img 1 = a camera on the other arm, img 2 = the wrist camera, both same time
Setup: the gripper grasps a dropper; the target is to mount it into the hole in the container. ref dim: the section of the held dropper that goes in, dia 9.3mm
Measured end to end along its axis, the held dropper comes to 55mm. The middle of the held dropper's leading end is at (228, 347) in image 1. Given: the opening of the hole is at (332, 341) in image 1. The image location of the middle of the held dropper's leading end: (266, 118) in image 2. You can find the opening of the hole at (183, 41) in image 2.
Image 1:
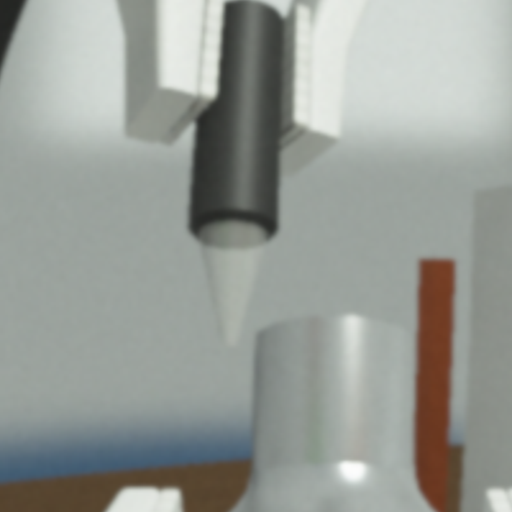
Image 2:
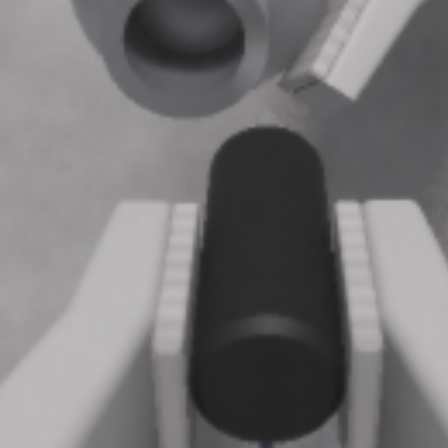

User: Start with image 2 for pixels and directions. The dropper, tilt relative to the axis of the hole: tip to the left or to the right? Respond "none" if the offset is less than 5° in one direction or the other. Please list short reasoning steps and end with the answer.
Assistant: Tip at (266, 118)
50 mm back along its center line: (267, 352)
If it were straight, that would be at (267, 352)
The difference has a component of 0.0 px to the right
At about 12.32 px/mm, that's 0.0 / 12.32 = 0.0 mm
Its tail end leans asin(0.0 / 50) = 0° that way
Final answer: none
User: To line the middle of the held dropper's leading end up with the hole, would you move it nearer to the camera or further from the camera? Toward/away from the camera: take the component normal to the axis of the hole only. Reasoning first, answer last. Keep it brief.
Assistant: Image 2: tip at (266, 118), hole at (183, 41)
Image 1: tip at (228, 347), hole at (332, 341)
Let g be the gap along the axis, d the offset away from image 2's camera, and s the offset to the right in image 2
s ≈ 10.7 mm
In image 2 it looks 7.0 mm out along the axis: 0.32 g + 0.94 d - 0.12 s = 7.0
In image 1 it looks -0.7 mm out along the axis: 0.96 g - 0.26 d + 0.14 s = -0.7
Solving: g = 0.1 mm, d = 8.8 mm
Final answer: nearer
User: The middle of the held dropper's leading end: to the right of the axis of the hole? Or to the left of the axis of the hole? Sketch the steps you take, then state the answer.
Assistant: Tip at (266, 118), hole at (183, 41)
Gap along the axis ≈ 0.1 mm
Pushed straight in, it lands at (266, 117)
Its miss has a component of 89.1 px to the right
Scale that way ≈ 8.36 px/mm
Offset = 89.1 / 8.36 = 10.7 mm
Final answer: right
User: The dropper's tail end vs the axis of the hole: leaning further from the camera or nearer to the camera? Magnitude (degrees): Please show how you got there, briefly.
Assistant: Tip at (266, 118)
50 mm back along its center line: (267, 352)
If it were straight, that would be at (267, 352)
The difference has a component of 0.0 px nearer to the camera
At about 10.19 px/mm, that's 0.0 / 10.19 = 0.0 mm
Its tail end leans asin(0.0 / 50) = 0° that way
Final answer: 0°
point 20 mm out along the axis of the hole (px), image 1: (332, 201)
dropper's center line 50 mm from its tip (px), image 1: (242, 42)
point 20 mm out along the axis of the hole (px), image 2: (170, 102)
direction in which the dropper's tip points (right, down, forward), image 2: [0.02, -0.51, 0.86]
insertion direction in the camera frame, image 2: [0.02, -0.51, 0.86]
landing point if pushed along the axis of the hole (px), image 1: (228, 348)
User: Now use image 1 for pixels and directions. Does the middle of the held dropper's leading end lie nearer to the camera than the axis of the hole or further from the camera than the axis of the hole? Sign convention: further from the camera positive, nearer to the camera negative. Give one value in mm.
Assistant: 3.8
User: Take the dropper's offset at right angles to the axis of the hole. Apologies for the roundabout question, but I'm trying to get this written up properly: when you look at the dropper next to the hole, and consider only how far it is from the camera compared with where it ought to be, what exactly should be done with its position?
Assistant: Move it closer to the camera
